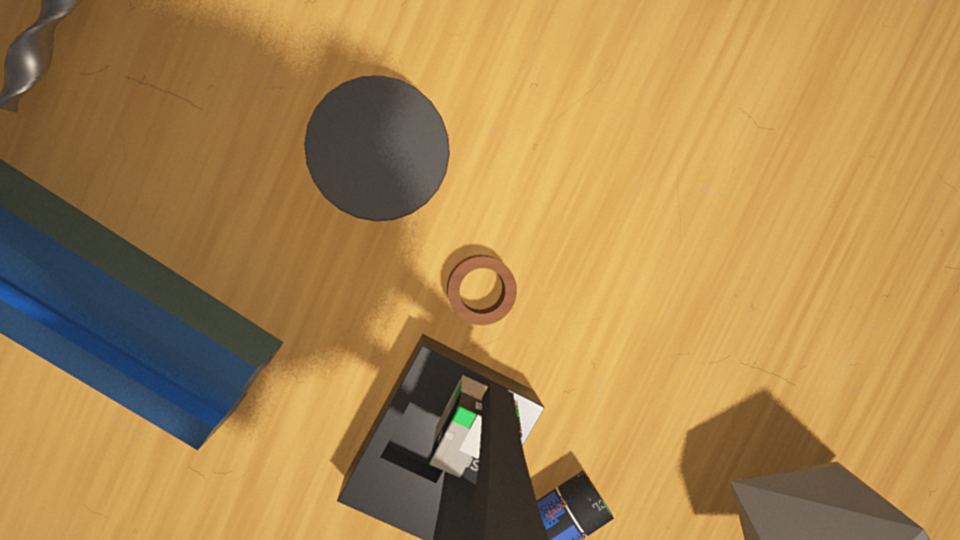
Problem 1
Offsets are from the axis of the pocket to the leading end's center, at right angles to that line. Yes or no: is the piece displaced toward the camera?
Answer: Yes
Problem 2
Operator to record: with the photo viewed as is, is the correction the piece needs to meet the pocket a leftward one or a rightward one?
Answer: Leftward
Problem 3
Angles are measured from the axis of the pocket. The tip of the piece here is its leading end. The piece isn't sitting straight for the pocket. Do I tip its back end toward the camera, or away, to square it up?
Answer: Toward
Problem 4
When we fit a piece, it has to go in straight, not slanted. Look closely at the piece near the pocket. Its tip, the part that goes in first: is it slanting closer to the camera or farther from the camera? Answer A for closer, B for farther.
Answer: A
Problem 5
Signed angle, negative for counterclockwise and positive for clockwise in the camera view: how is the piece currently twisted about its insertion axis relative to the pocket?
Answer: -3°
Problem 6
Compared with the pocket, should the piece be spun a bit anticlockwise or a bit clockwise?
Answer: clockwise
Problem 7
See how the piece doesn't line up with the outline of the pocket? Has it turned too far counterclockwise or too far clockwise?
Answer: counterclockwise
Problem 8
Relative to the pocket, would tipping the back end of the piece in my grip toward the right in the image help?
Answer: Yes
